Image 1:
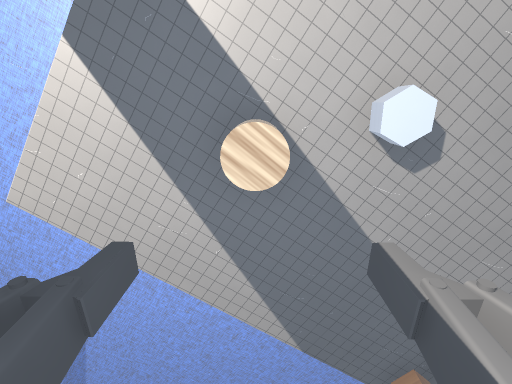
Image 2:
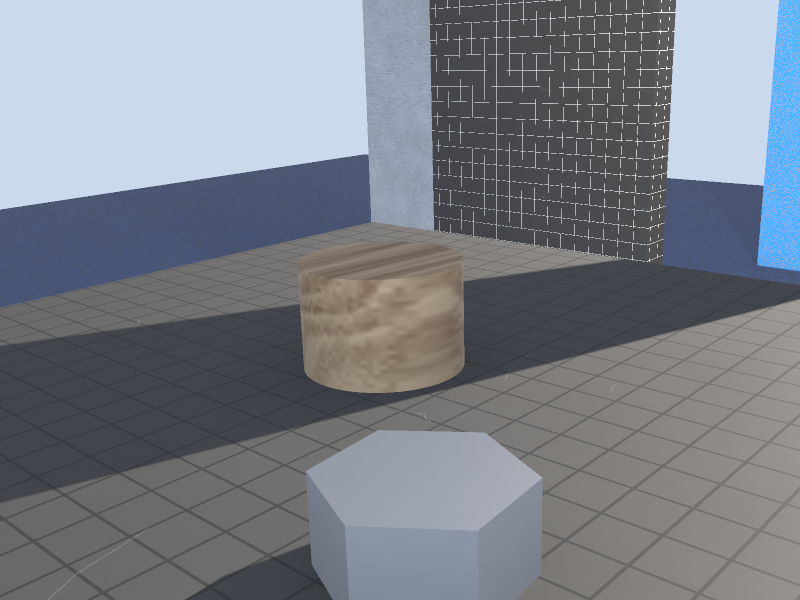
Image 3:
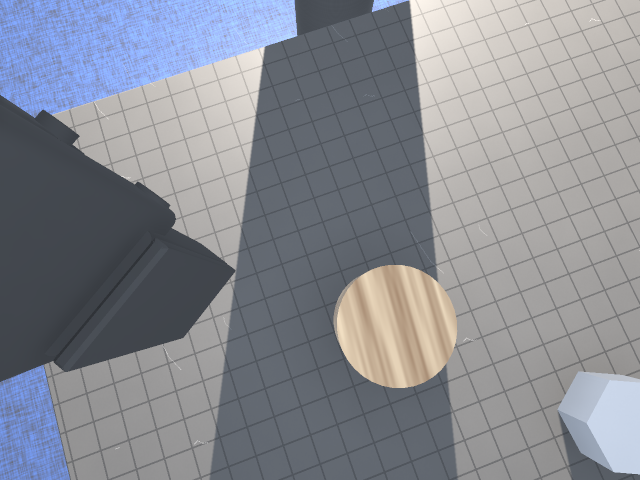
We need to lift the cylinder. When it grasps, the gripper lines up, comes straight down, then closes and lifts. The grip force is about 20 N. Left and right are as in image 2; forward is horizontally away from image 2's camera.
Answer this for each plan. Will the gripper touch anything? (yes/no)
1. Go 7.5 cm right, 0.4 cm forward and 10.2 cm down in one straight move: no
